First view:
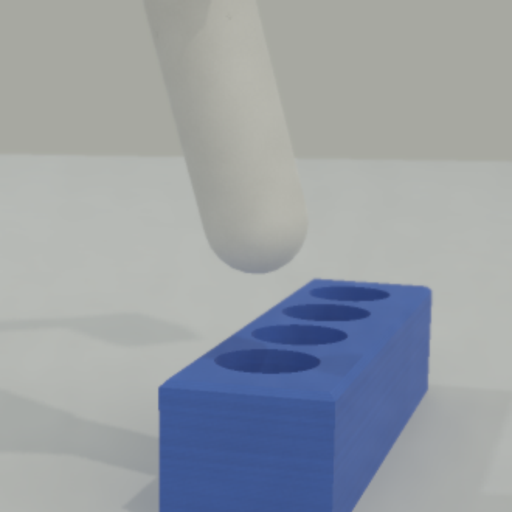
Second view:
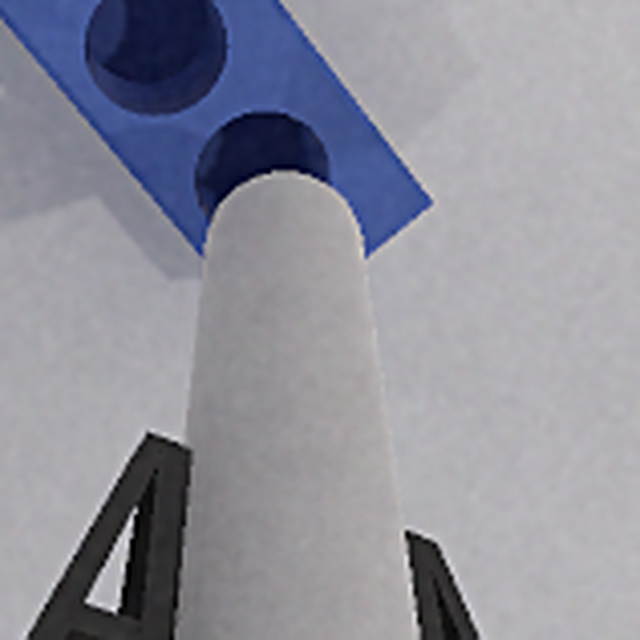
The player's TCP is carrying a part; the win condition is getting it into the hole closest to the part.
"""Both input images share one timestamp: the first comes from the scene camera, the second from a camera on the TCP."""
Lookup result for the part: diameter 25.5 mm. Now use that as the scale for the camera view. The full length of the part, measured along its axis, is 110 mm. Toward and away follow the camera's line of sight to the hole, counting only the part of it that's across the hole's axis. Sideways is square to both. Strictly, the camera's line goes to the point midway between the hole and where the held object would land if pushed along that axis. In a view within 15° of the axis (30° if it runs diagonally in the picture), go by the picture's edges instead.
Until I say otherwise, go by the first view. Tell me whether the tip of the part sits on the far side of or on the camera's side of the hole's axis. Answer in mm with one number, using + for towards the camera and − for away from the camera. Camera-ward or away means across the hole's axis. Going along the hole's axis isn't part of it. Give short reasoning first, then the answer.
The first view: tip at [268, 270], hole at [267, 360]
The second view: tip at [283, 213], hole at [263, 178]
Let g be the gap along the axis, d the offset away from the first view's camera, and s the offset to the right in the first view
s ≈ -0.1 mm
In the first view it looks 22.0 mm out along the axis: 0.97 g + 0.23 d = 22.0
In the second view it looks 6.9 mm out along the axis: 0.31 g - 0.88 d - 0.36 s = 6.9
Solving: g = 22.6 mm, d = 0.2 mm
Answer: -0.2
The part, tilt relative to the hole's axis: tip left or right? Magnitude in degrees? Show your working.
Tip at [268, 270]
50 mm back along its center line: [216, 66]
If it were straight, that would be at [272, 61]
The difference has a component of 55.9 px left
At about 4.27 px/mm, that's 55.9 / 4.27 = 13.1 mm
Its back end leans asin(13.1 / 50) = 15° that way, so its tip points right
Answer: Right, 15°
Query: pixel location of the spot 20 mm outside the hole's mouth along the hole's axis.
[268, 281]
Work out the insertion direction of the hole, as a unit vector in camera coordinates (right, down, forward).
[-0.04, 0.97, 0.24]
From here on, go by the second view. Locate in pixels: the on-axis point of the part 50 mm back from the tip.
[286, 400]
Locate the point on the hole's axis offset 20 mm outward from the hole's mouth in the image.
[281, 208]
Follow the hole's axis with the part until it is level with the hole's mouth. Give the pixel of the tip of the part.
[262, 178]
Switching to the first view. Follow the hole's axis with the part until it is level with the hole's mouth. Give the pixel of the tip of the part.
[267, 360]
